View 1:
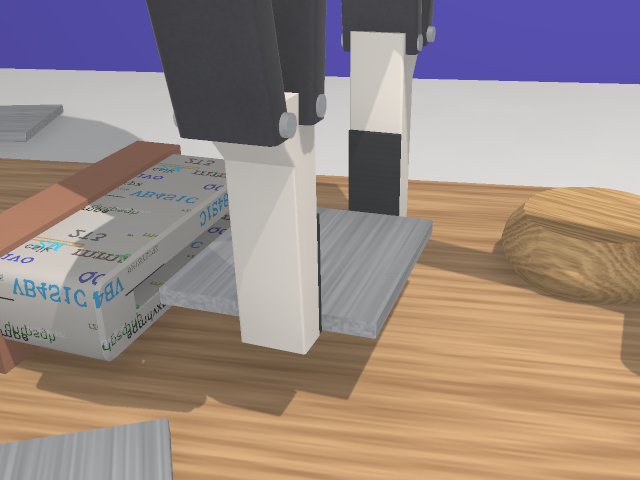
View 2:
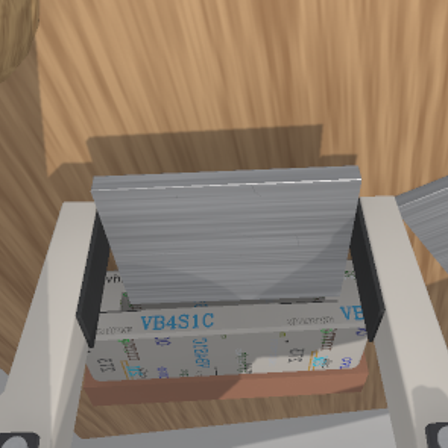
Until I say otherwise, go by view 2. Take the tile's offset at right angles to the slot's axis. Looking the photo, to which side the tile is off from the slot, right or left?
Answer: Right
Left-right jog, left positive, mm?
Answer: 3.7 mm
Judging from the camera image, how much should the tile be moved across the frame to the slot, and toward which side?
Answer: 3.7 mm toward the left
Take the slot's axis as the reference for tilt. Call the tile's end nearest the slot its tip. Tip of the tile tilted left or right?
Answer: Right
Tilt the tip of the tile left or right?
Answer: Left
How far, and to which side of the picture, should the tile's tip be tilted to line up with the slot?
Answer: 2° to the left
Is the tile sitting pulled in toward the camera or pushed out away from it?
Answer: Pulled in toward the camera, 3.8 mm.
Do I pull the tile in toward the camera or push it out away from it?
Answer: Push it out away from the camera, 3.8 mm.
